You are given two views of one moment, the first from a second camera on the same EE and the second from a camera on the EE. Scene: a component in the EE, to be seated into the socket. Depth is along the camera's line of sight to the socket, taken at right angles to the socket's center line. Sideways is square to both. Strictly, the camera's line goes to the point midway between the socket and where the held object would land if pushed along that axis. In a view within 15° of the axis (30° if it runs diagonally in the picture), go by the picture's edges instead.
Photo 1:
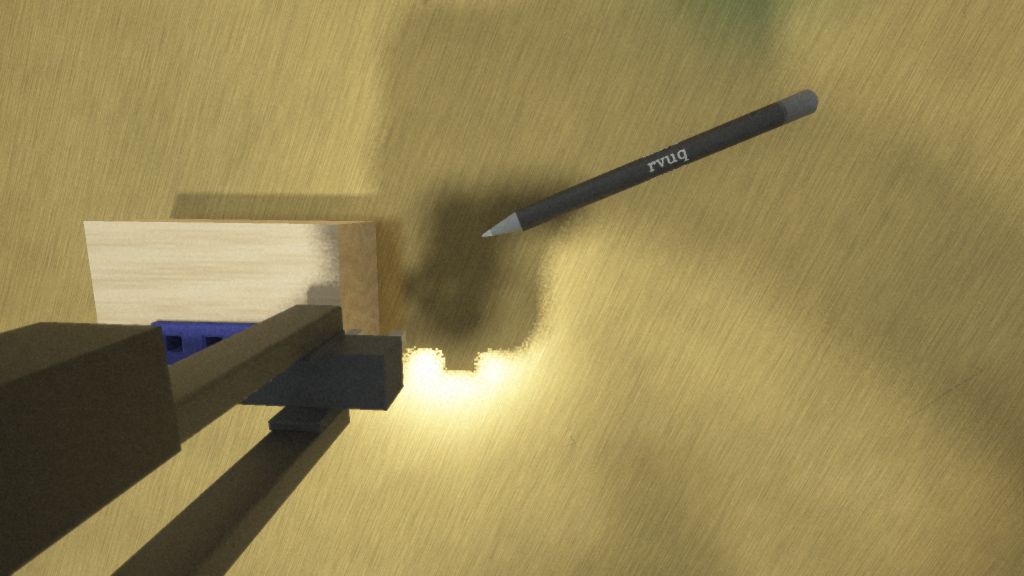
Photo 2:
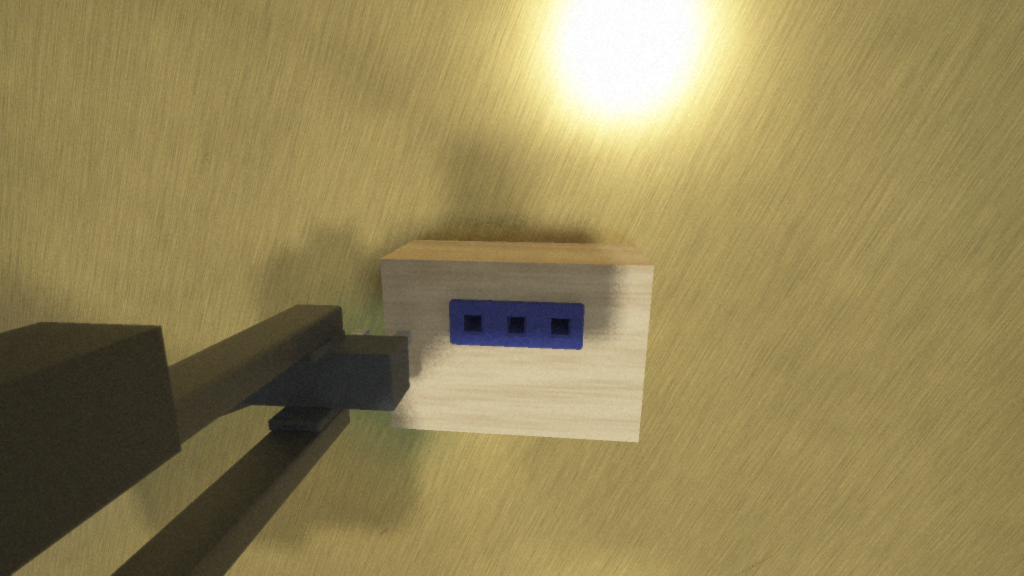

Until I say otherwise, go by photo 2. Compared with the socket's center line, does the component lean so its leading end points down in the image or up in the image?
Down

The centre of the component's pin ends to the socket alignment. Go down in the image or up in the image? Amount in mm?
Up, 4.1 mm

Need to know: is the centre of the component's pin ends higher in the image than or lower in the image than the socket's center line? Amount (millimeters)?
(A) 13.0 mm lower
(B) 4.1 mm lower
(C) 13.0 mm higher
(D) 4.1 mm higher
B

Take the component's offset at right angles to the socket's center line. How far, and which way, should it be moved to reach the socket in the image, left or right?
43.1 mm right

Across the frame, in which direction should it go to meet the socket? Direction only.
right
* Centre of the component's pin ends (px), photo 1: (358, 335)
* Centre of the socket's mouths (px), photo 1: (212, 345)
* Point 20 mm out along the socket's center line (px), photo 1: (157, 369)
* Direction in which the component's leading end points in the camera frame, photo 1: [0.07, -0.22, 0.97]
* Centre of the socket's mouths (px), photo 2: (515, 325)
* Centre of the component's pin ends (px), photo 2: (363, 335)
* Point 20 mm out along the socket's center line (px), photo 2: (507, 355)
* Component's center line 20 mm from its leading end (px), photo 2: (331, 361)
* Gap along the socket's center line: 0.6 mm
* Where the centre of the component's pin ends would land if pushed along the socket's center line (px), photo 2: (364, 334)
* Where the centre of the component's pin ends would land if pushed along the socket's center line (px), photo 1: (358, 334)

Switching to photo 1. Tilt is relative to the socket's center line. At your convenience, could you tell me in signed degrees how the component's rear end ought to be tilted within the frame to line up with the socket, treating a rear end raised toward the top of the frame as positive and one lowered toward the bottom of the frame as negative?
+2°

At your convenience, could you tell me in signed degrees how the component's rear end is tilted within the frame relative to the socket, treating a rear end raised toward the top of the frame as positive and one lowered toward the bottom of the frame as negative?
-2°
